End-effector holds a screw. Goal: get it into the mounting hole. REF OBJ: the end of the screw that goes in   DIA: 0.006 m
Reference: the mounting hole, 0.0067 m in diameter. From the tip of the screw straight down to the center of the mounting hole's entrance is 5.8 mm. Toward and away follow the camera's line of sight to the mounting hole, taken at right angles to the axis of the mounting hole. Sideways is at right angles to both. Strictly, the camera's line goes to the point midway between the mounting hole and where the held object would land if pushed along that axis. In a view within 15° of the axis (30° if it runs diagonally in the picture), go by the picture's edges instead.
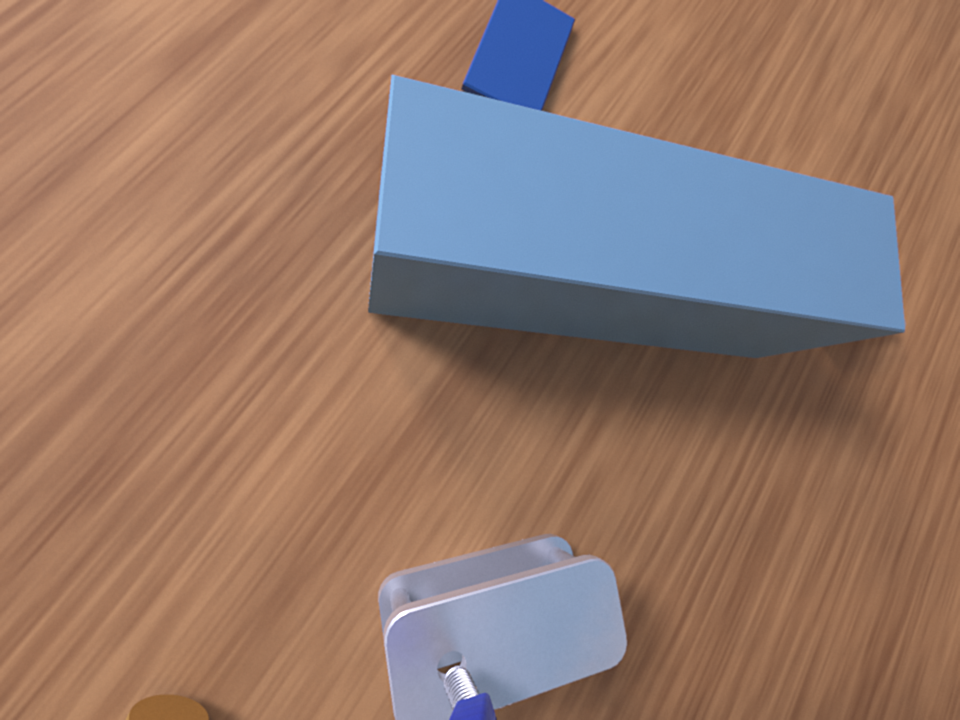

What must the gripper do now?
It's lined up and straight, so slide it straight in.
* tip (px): [457, 680]
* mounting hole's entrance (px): [451, 667]
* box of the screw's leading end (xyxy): [443, 665, 470, 695]
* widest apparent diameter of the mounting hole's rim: 34 px
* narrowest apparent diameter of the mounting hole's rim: 28 px
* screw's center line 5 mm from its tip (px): [462, 693]
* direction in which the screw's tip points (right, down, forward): [-0.26, 0.14, 0.96]
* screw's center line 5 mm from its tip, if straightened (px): [462, 693]
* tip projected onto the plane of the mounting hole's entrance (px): [451, 666]
